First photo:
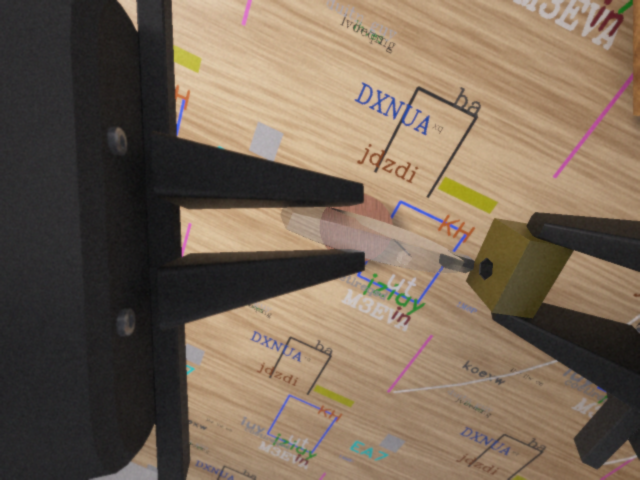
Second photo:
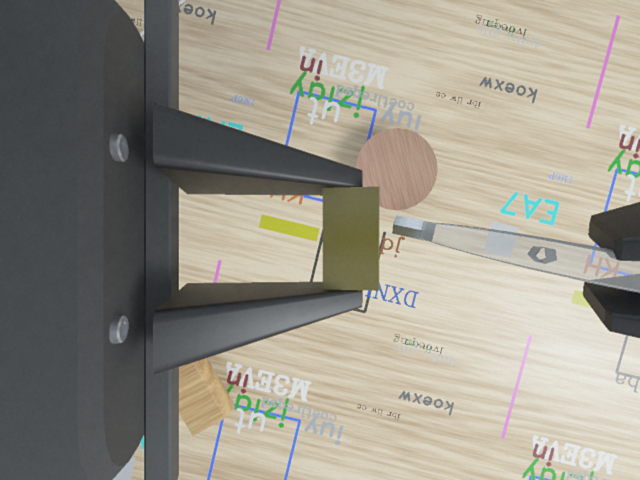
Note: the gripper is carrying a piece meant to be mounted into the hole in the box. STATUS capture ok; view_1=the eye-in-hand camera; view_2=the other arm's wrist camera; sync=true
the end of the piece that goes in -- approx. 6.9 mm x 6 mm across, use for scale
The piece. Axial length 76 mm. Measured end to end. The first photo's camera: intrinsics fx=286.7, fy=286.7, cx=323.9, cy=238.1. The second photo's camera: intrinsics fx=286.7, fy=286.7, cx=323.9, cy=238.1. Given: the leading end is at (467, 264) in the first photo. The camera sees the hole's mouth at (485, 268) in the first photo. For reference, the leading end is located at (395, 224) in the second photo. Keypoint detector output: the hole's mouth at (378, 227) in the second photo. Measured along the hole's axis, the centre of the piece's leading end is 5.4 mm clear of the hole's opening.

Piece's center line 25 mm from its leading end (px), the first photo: (420, 251)
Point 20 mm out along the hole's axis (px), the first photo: (435, 261)
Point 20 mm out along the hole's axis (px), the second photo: (444, 227)
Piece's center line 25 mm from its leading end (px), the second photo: (479, 242)
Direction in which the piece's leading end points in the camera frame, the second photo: [-0.88, -0.22, 0.42]
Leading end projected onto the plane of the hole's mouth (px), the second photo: (378, 224)
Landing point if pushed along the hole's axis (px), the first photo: (480, 266)

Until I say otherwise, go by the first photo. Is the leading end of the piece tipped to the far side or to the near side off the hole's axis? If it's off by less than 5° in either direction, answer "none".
Far side

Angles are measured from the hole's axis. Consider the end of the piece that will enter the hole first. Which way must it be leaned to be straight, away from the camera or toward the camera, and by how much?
Toward the camera, 20°

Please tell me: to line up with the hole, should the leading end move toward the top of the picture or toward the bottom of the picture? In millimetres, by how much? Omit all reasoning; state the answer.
0.5 mm down

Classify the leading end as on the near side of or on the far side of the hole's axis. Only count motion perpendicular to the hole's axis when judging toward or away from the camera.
Far side

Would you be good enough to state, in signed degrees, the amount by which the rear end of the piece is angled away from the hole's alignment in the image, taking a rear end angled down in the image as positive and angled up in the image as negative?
-5°
